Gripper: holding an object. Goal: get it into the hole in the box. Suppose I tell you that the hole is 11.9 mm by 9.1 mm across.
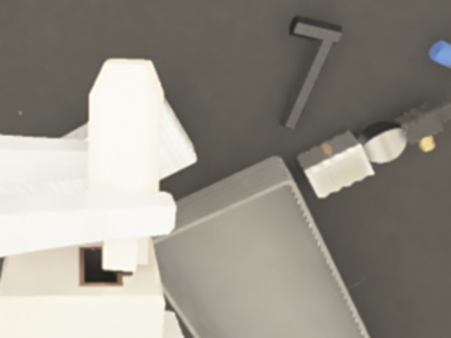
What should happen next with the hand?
Swing the object's back end 11° towards the camera, pivoting on its tip. Twist it 8° counterclockwise, as seen from its back end. Move the object 4 mm left and 1 mm towards the camera. Then guide it straight in.
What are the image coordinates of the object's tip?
(121, 258)
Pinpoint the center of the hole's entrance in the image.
(100, 265)
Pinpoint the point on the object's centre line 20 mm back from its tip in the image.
(124, 167)
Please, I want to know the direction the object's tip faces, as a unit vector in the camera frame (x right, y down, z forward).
[-0.02, 0.96, 0.28]
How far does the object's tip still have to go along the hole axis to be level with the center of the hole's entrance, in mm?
1 mm
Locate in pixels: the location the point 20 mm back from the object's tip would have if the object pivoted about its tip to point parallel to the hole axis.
(123, 174)
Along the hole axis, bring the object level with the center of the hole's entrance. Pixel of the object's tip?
(120, 263)
